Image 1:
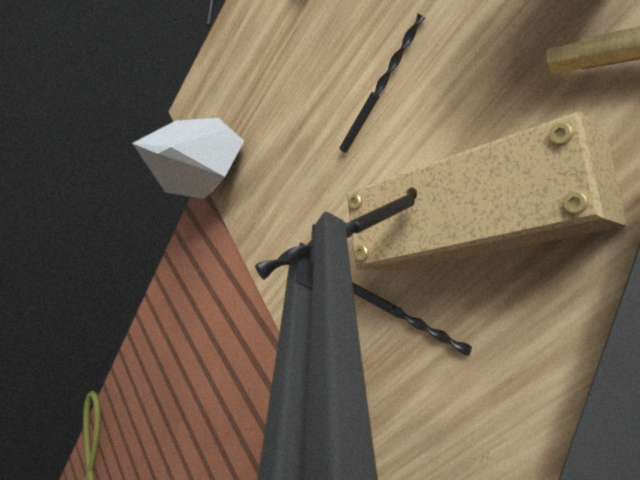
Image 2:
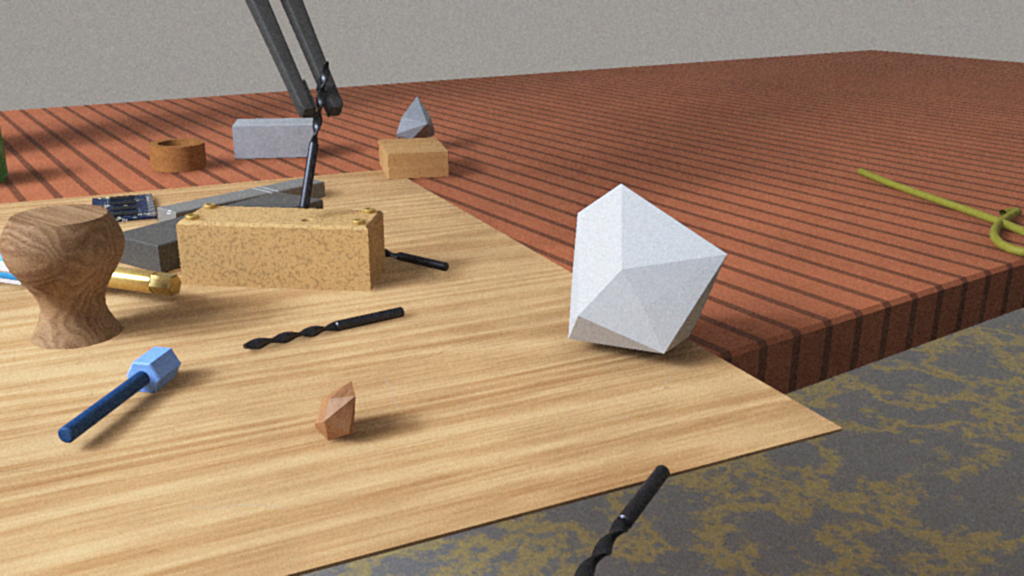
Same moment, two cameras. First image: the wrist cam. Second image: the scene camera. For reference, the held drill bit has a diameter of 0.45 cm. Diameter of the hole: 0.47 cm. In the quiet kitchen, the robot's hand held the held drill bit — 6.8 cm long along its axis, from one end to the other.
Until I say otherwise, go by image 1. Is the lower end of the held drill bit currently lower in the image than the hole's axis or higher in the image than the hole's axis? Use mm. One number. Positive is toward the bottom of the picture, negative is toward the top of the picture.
2.1
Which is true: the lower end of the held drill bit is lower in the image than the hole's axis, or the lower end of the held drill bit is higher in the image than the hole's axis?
Lower
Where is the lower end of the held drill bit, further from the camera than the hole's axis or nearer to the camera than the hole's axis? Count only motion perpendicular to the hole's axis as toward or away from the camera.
Nearer
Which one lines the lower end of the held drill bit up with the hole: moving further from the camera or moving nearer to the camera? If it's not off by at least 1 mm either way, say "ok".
Further
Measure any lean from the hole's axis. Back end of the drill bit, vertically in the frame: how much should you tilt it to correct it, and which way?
22°, up
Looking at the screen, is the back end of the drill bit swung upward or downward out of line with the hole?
downward
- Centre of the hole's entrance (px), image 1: [410, 194]
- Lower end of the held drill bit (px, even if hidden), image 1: [410, 200]
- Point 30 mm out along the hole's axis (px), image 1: [357, 182]
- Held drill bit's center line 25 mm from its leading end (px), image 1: [365, 221]
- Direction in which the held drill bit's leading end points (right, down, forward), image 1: [0.67, -0.32, 0.67]
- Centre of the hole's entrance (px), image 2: [307, 220]
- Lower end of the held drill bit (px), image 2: [304, 208]
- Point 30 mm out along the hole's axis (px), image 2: [302, 154]
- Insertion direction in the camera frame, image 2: [-0.01, 0.95, 0.33]
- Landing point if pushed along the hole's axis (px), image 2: [304, 218]
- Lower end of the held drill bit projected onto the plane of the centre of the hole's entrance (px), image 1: [417, 201]
